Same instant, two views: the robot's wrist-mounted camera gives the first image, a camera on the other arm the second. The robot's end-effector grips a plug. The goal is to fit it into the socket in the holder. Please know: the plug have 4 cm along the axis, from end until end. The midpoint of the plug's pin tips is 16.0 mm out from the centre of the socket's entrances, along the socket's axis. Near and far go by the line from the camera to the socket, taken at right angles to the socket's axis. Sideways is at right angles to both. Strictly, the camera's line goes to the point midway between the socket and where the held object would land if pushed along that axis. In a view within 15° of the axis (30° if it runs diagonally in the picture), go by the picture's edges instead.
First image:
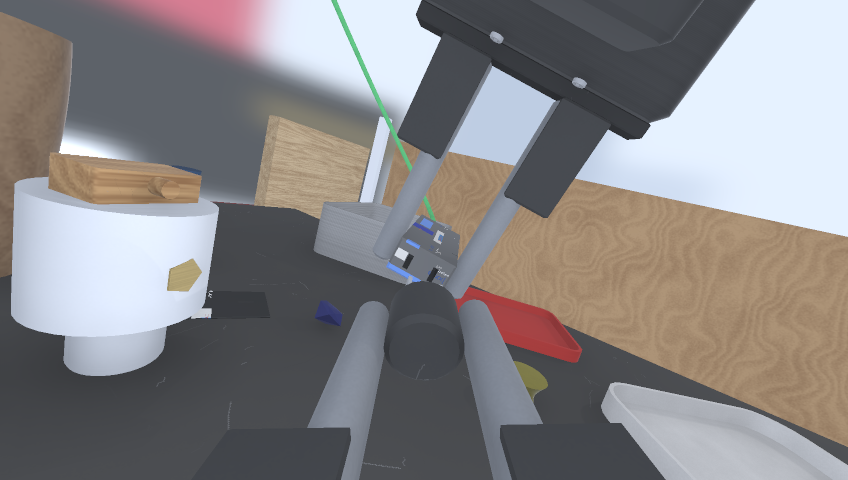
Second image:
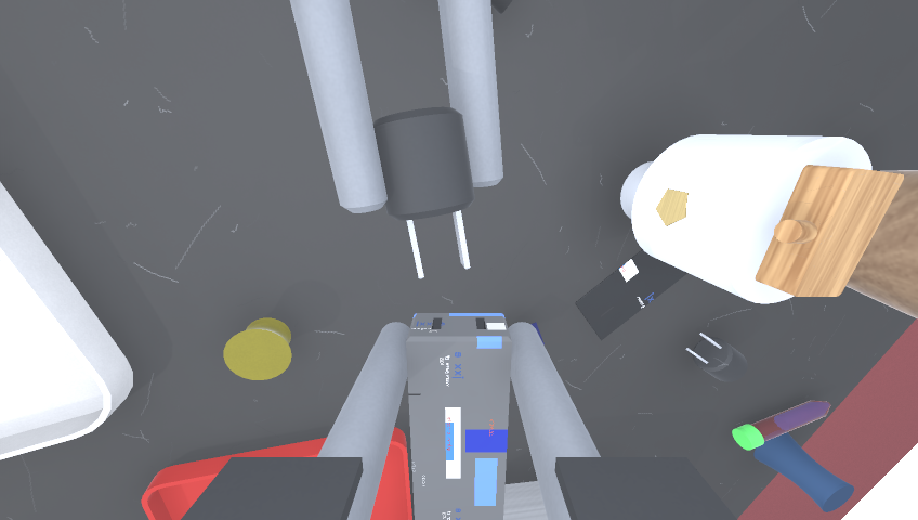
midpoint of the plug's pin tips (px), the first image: (423, 286)
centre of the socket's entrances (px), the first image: (420, 268)
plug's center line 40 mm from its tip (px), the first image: (424, 351)
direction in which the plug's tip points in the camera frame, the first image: [-0.01, -0.32, 0.95]
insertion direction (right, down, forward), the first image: [0.14, -0.24, 0.96]
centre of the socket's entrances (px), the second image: (458, 323)
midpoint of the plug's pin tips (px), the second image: (443, 270)
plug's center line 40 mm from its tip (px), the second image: (414, 118)
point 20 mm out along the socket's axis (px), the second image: (458, 257)
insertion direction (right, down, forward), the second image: [0.00, 0.96, 0.27]
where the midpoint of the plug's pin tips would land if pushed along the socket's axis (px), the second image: (444, 323)
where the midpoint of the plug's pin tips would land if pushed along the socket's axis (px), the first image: (428, 273)
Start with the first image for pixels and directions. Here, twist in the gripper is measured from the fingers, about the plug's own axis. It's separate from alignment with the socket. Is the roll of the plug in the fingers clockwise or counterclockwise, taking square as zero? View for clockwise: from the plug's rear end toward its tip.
clockwise
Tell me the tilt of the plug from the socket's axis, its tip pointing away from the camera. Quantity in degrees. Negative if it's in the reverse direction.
-1
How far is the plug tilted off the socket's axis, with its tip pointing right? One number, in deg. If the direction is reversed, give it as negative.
-9
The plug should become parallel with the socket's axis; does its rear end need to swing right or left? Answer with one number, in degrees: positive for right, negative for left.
-9
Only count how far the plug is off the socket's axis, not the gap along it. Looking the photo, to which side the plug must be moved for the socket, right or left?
Left
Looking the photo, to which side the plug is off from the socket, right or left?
Right
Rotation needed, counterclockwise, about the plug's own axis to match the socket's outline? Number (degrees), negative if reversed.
-10
